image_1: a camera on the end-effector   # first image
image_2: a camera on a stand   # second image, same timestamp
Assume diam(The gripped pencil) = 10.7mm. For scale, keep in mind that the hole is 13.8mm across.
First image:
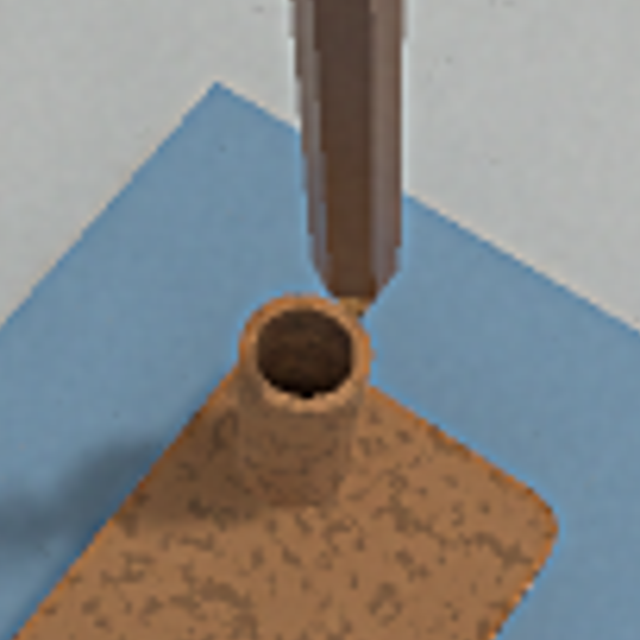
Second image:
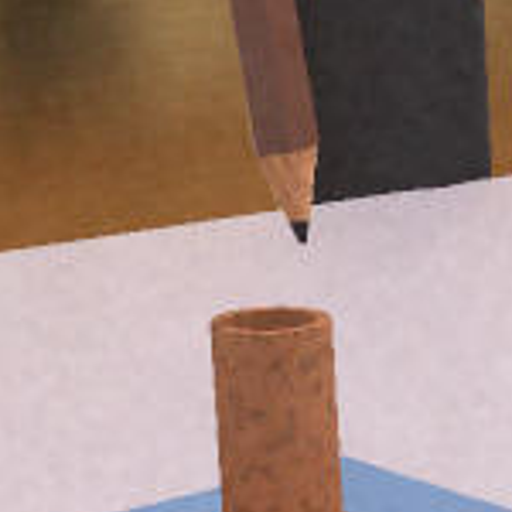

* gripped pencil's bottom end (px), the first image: (356, 316)
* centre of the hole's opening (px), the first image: (304, 352)
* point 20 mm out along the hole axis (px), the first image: (315, 282)
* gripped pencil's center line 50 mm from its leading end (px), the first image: (350, 111)
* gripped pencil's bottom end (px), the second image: (302, 243)
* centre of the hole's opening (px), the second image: (270, 319)
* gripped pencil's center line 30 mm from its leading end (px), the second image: (268, 46)
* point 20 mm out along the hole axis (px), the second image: (262, 190)
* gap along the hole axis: 12.1 mm
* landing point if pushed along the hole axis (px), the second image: (307, 321)
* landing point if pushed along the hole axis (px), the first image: (348, 357)
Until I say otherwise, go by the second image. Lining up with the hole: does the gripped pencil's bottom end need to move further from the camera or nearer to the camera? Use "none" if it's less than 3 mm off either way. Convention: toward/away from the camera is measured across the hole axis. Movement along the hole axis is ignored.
none
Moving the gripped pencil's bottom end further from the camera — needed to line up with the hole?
yes
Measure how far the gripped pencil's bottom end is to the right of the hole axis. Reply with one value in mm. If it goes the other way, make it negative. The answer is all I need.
+5.5
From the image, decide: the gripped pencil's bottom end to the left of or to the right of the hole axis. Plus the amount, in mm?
right, 5.5 mm
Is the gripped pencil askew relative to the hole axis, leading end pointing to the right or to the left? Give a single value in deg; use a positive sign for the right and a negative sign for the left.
+6
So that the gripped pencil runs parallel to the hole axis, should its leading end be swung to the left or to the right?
left
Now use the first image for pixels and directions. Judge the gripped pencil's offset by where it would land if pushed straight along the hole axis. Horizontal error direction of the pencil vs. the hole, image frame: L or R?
R
